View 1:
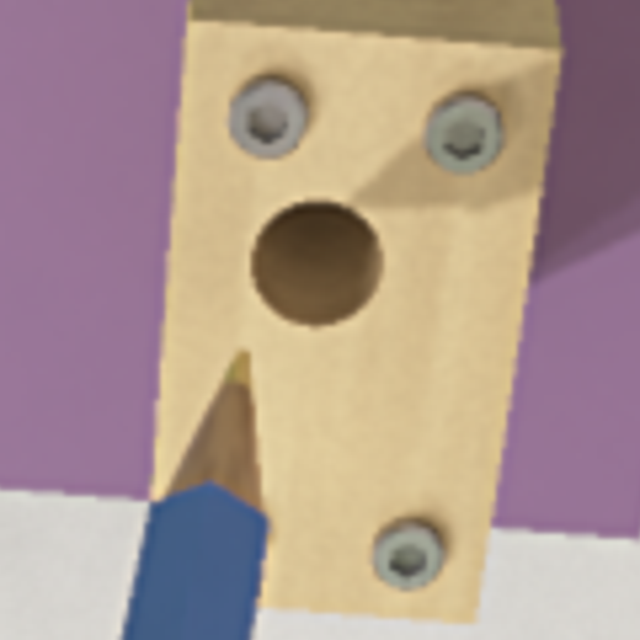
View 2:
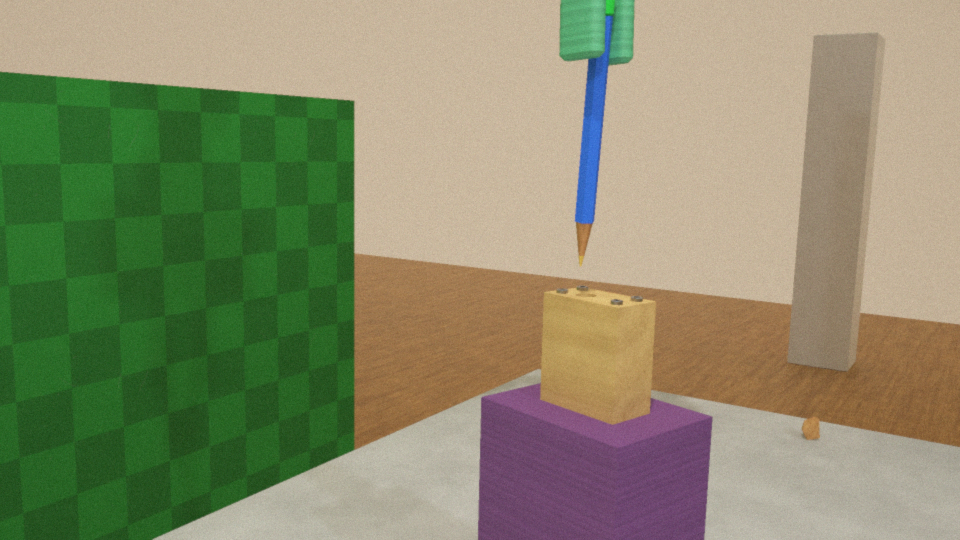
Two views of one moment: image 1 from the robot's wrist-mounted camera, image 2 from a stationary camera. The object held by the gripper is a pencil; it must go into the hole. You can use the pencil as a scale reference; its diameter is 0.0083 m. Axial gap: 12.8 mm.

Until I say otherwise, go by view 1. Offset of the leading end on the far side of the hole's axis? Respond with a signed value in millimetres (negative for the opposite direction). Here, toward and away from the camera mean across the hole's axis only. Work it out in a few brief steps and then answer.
View 1: leading end at (243, 354), hole at (317, 264)
View 2: leading end at (580, 266), hole at (586, 295)
Let g be the gap along the axis, d the offset away from view 1's camera, and s the offset to the right in view 1
s ≈ -4.7 mm
In view 1 it looks 5.3 mm out along the axis: 0.42 g + 0.91 d + 0.02 s = 5.3
In view 2 it looks 11.9 mm out along the axis: 0.98 g - 0.11 d + 0.14 s = 11.9
Solving: g = 12.8 mm, d = 0.0 mm
Answer: 0.0
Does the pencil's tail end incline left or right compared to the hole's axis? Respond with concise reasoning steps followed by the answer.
Leading end at (243, 354)
20 mm back along its center line: (205, 547)
If it were straight, that would be at (237, 510)
The difference has a component of 32.4 px left
At about 16.92 px/mm, that's 32.4 / 16.92 = 1.9 mm
Its tail end leans asin(1.9 / 20) = 5° that way, so its leading end points right
Answer: Left
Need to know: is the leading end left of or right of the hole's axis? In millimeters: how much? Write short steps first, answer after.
Leading end at (243, 354), hole at (317, 264)
Gap along the axis ≈ 12.8 mm
Pushed straight in, it lands at (245, 264)
Its miss has a component of 71.0 px left
Scale that way ≈ 15.22 px/mm
Offset = 71.0 / 15.22 = 4.7 mm
Answer: Left, 4.7 mm
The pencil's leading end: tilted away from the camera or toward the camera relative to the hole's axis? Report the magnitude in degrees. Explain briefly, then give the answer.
If it were straight, the pencil would be seen about 26° from end-on
It's seen about 34° from end-on
Its tail end leans 34 - 26 = 8° away from the camera, so its leading end points toward the camera
Answer: Toward, 8 degrees
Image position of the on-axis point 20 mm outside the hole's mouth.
(317, 407)
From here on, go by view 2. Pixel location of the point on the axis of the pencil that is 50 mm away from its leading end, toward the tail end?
(591, 145)
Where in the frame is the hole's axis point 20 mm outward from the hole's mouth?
(588, 248)
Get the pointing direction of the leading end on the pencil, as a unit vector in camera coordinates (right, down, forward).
[-0.05, 0.95, 0.31]
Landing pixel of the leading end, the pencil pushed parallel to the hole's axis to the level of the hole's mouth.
(579, 296)
